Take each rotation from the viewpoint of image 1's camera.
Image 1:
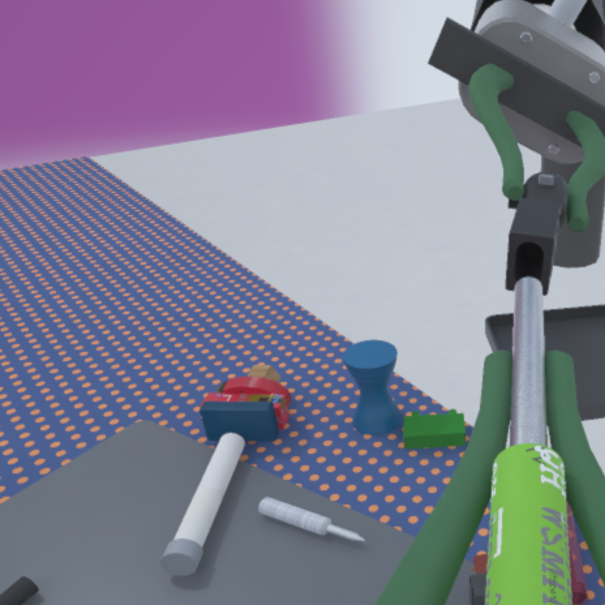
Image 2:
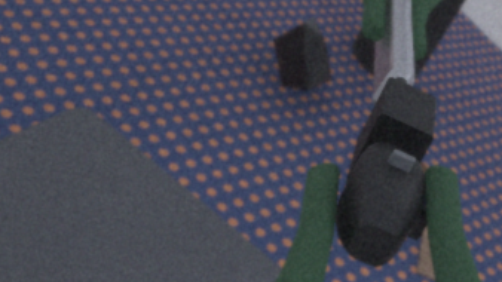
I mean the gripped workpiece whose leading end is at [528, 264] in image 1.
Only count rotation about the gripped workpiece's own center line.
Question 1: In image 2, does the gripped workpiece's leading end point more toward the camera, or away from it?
away

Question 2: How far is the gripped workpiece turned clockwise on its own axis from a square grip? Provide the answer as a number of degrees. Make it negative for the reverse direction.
-23.3
